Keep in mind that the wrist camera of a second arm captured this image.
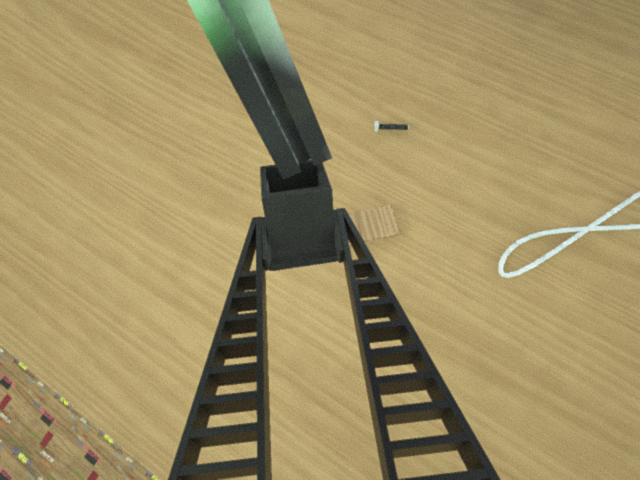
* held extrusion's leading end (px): [303, 155]
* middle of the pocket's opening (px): [293, 176]
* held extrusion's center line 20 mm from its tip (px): [274, 93]
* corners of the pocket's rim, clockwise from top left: [265, 167], [316, 161], [324, 185], [267, 193]
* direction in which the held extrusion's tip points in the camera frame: [0.36, 0.66, 0.66]
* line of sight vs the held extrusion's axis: 60°
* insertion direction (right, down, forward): [0.08, 0.79, 0.60]
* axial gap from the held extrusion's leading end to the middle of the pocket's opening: 4 mm
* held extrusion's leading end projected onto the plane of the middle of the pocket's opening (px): [304, 166]

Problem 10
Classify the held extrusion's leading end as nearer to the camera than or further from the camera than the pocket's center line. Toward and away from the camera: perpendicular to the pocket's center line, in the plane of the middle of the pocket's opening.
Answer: further

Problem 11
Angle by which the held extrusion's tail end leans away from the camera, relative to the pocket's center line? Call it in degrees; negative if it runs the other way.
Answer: -6

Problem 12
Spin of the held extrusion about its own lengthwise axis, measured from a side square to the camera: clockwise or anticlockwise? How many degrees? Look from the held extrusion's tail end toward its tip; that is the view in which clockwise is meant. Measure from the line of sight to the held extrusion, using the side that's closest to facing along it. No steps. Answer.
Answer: 4° clockwise

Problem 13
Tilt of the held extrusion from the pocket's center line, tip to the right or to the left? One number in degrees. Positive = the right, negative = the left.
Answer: 17

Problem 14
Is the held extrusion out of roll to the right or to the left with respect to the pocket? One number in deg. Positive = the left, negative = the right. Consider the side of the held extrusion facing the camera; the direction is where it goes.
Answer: -1
